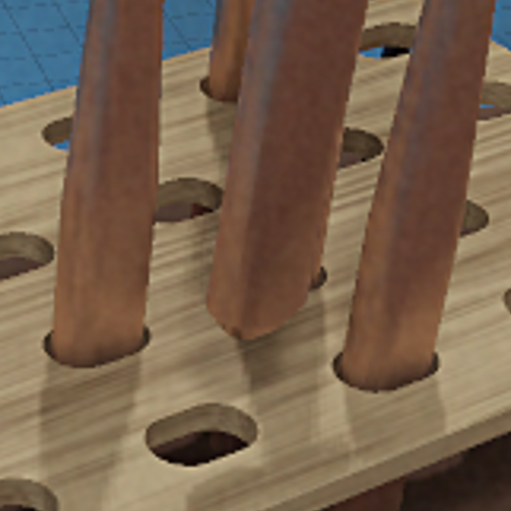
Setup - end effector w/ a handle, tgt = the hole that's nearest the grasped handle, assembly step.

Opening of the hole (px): x=201, y=434
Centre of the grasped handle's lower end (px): x=252, y=323
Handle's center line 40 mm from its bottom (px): x=301, y=58
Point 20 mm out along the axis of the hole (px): x=217, y=312
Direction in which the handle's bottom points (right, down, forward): [-0.02, 0.71, 0.71]
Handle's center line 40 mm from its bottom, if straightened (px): x=293, y=42
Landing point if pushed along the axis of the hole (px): x=235, y=434
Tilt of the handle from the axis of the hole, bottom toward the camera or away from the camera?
Away
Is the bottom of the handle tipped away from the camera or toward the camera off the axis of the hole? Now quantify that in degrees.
Away, 5°
